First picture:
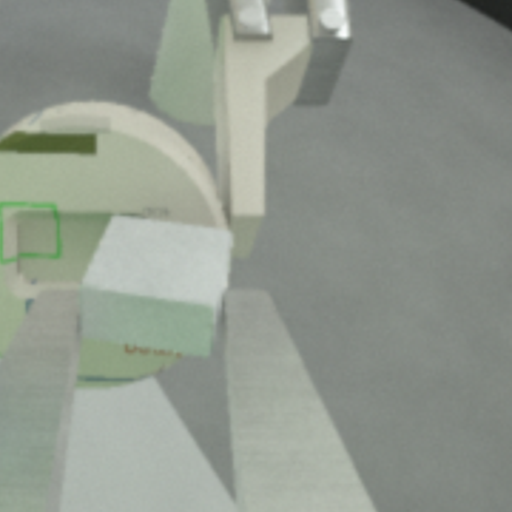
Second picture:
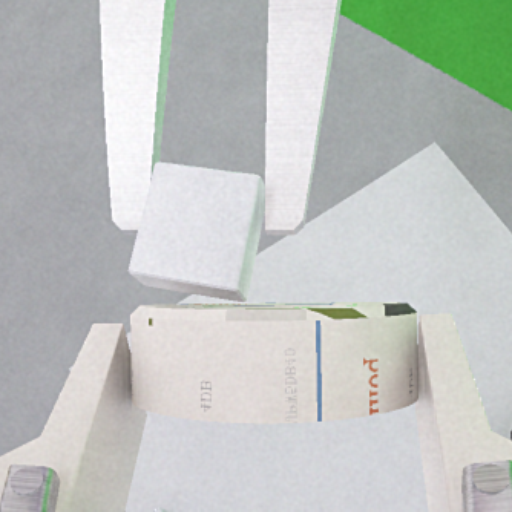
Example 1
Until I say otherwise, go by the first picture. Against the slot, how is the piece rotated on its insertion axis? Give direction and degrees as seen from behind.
Clockwise 2.7°

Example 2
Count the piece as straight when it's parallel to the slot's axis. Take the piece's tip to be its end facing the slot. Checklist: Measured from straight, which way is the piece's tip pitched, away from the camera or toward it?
The tip is pitched 14.3° toward the camera.

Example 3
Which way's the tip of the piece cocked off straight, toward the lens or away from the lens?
Toward

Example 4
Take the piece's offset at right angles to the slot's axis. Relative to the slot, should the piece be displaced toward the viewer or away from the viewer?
Away from the viewer

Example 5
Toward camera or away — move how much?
5.0 mm away from the camera.

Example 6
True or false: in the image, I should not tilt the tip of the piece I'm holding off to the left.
False

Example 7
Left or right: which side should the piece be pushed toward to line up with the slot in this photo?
left

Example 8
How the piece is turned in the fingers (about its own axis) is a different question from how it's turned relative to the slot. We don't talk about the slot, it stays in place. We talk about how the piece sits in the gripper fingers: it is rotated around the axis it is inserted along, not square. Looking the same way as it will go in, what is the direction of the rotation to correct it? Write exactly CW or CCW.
CCW

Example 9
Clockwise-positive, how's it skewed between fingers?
+3.3°

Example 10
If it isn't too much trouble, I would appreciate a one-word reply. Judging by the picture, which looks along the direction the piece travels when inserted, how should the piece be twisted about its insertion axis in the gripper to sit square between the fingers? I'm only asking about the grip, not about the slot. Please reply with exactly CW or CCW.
CCW
